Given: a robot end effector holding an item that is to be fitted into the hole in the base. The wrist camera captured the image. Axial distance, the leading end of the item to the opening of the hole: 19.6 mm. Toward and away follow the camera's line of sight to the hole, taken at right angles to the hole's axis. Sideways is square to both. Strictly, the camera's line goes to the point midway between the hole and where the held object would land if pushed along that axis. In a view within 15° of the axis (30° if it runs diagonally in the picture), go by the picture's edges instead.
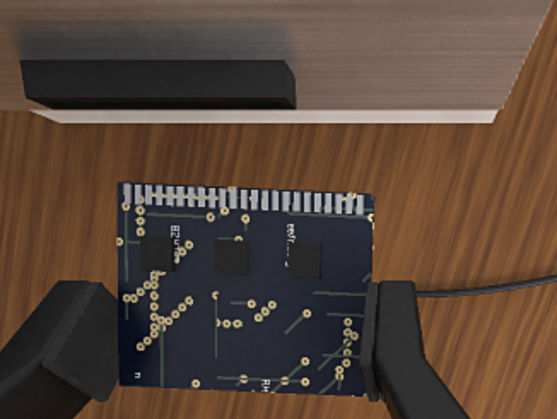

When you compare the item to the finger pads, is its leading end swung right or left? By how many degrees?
3 degrees right
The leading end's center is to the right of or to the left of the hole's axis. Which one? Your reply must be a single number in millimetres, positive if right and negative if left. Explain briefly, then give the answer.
Leading end at [247, 188], hole at [166, 104]
Gap along the axis ≈ 19.6 mm
Pushed straight in, it lands at [239, 76]
Its miss has a component of 77.2 px right
Scale that way ≈ 5.83 px/mm
Offset = 77.2 / 5.83 = 13.2 mm
=> 13.2
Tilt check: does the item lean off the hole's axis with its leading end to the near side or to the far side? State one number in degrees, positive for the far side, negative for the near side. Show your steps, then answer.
If it were straight, the item would be seen about 80° from end-on
It's seen about 75° from end-on
Its back end leans 80 - 75 = 5° to the near side, so its leading end points to the far side
=> 5
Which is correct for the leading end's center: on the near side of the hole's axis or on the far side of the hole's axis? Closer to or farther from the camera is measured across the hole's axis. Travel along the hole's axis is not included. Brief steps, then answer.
Leading end at [247, 188], hole at [166, 104]
Gap along the axis ≈ 19.6 mm
Pushed straight in, it lands at [239, 76]
Its miss has a component of 41.6 px to the near side
Scale that way ≈ 1.98 px/mm
Offset = 41.6 / 1.98 = 21.0 mm
=> near side
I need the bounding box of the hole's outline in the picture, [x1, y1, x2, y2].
[44, 101, 284, 106]
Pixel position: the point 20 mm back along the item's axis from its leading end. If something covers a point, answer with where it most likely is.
[245, 294]
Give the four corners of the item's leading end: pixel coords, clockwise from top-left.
[119, 181], [371, 193], [372, 195], [125, 184]
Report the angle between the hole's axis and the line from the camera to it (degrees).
72
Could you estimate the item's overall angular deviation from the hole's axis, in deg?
7
